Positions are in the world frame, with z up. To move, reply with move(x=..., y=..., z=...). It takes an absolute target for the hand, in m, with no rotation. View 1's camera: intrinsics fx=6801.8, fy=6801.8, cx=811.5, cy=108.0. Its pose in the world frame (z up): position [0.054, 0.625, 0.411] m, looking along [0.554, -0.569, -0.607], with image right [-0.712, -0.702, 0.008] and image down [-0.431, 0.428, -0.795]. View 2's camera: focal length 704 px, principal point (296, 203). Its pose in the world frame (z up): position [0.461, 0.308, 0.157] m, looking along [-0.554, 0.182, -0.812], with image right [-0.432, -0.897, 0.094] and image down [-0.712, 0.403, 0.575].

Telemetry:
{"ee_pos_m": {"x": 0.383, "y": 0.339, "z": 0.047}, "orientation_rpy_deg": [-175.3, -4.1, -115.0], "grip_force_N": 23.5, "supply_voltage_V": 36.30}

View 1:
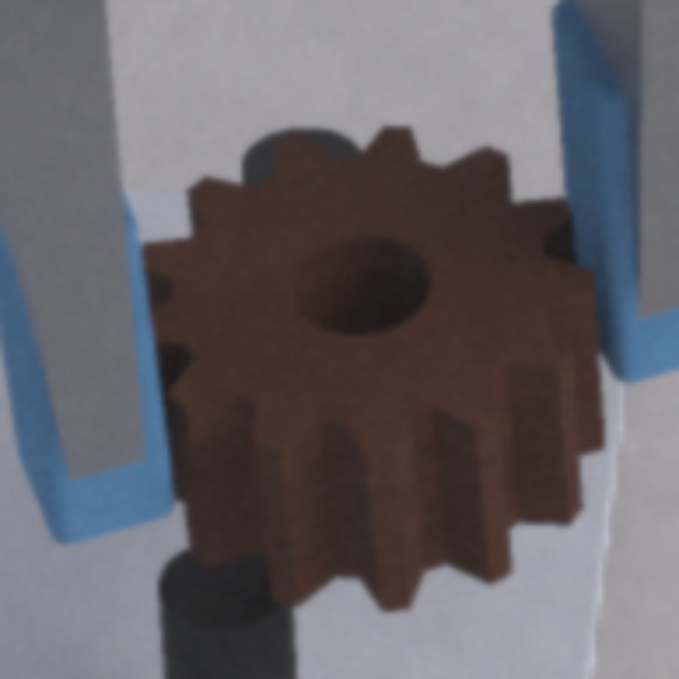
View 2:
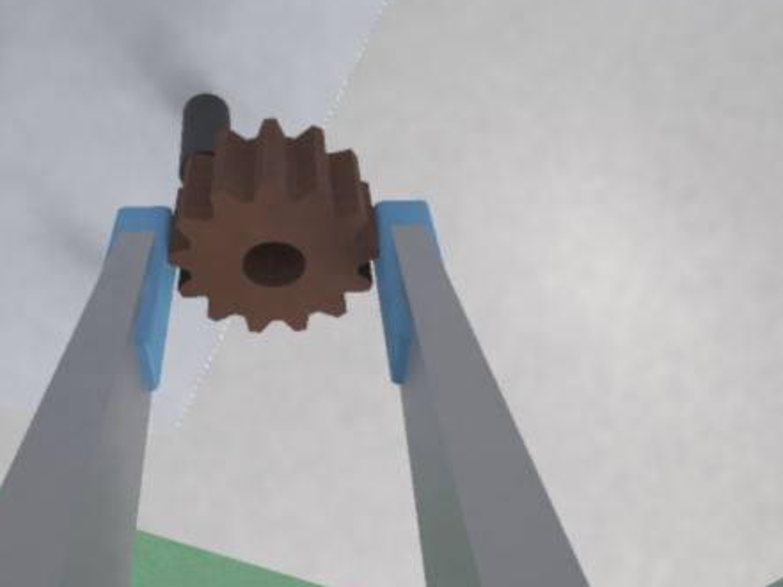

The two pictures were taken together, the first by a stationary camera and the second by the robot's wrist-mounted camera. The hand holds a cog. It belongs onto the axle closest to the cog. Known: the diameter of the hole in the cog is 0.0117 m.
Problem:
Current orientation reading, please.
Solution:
[-175.3, -4.1, -115.0]
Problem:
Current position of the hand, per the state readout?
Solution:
{"x": 0.383, "y": 0.339, "z": 0.047}
